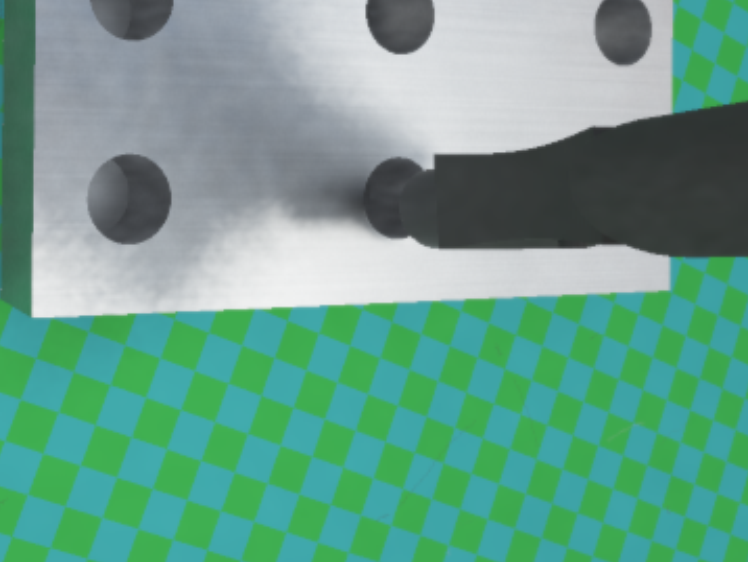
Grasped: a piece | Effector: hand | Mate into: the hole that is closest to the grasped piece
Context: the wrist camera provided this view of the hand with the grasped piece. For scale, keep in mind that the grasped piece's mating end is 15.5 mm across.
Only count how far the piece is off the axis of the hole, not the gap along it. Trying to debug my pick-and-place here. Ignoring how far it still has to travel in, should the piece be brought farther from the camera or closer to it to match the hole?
Closer

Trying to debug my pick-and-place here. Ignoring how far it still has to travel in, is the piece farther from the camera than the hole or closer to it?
Farther

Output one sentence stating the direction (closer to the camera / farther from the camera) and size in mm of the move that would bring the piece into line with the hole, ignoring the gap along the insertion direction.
Move it 1 mm closer to the camera.

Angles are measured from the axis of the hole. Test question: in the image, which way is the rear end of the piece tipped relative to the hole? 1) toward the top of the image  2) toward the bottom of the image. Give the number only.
1

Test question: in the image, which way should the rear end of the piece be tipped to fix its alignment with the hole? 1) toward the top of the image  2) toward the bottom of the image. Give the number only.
2

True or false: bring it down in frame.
False

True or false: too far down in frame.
True
